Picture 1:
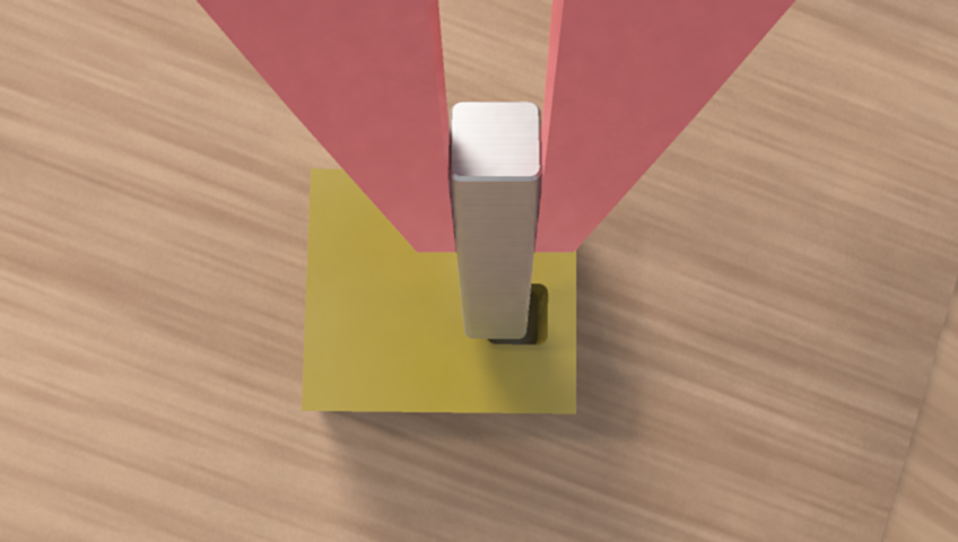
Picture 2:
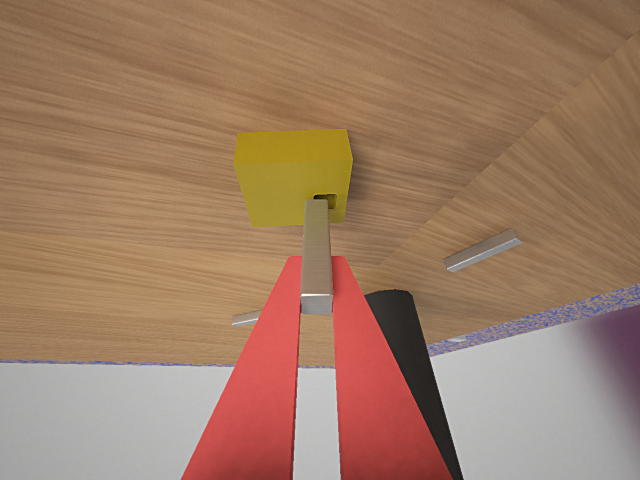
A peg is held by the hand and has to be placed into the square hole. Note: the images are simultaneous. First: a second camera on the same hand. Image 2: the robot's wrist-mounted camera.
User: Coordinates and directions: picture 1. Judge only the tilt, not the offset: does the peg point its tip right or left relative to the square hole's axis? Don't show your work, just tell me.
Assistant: right
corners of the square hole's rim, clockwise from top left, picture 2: (313, 194), (337, 193), (335, 208), (313, 209)
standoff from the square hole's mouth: 4 mm

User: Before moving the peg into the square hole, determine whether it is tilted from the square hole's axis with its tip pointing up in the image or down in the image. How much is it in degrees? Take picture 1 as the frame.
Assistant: down, 17°

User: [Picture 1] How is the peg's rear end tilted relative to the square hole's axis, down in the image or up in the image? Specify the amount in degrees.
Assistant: up, 17°
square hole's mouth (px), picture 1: (517, 313)
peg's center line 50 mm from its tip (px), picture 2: (316, 282)
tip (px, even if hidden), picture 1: (495, 310)
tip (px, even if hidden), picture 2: (316, 208)
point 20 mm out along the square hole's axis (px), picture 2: (328, 233)
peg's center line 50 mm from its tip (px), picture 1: (495, 180)
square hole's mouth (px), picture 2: (324, 202)
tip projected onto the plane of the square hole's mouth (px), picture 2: (316, 202)
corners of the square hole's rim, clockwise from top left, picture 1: (486, 282), (548, 283), (548, 345), (486, 344)
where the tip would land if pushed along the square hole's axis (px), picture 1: (493, 312)
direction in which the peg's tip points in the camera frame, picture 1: [0.02, 0.40, 0.92]
